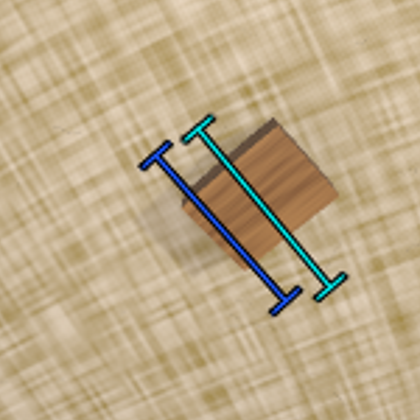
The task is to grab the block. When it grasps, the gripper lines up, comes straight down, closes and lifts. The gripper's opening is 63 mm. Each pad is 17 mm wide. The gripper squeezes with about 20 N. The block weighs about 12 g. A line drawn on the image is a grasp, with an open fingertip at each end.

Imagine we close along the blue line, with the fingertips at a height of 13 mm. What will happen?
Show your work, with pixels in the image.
Open fingertips: (155, 155) and (285, 301)
Way in: clear.
The fingers overlap it by 5 mm from their tips.
Width at the pads: 28 mm
Once gripped, the pads press on it head-on.
Weight: about 12 g
Center of mass: (258, 193), 15 mm horizontally from the middle of where it's gripped
The pads can hold that.
Answer: It's held firmly, and lifts cleanly.
